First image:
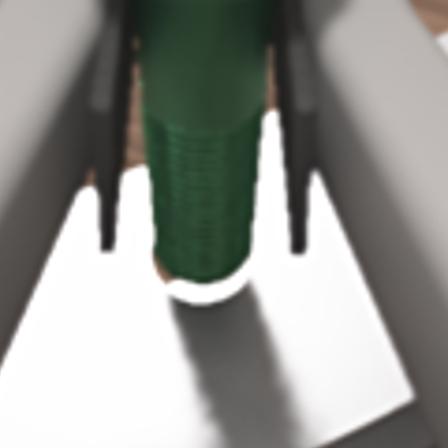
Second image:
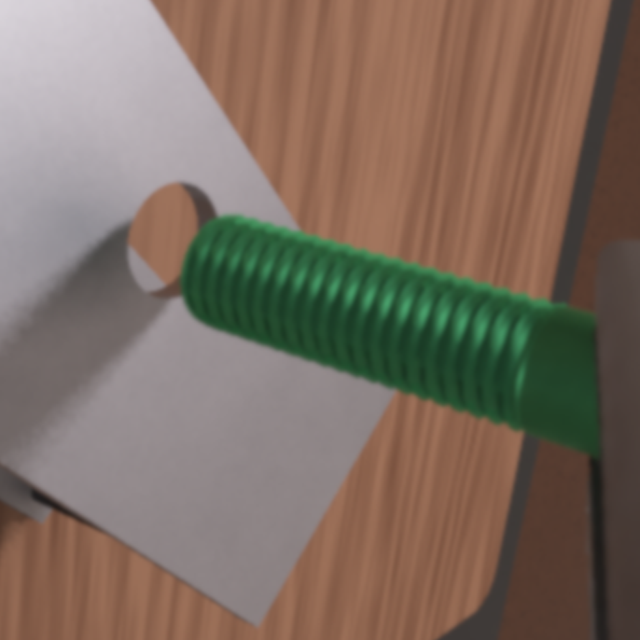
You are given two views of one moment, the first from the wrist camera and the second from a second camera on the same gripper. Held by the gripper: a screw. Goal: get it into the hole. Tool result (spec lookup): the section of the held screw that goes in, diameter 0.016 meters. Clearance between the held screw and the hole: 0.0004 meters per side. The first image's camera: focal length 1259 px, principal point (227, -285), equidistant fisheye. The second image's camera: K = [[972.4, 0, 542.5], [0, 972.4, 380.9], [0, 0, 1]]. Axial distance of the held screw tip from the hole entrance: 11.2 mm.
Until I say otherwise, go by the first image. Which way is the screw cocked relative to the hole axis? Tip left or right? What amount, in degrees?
0.0 degrees
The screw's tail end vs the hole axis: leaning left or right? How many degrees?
0.0 degrees
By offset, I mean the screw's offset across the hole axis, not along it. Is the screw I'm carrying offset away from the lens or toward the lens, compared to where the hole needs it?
It's offset toward the lens.
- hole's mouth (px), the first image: (201, 253)
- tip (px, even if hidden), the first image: (203, 242)
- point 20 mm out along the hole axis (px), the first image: (201, 201)
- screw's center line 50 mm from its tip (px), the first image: (203, 77)
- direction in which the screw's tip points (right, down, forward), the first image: [-0.02, 0.74, 0.68]
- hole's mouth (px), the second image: (175, 241)
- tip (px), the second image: (221, 270)
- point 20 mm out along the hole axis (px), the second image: (286, 274)
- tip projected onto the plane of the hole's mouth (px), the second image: (160, 251)
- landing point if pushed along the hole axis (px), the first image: (202, 269)
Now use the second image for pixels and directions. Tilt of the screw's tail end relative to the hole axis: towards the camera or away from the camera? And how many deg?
0.0 degrees
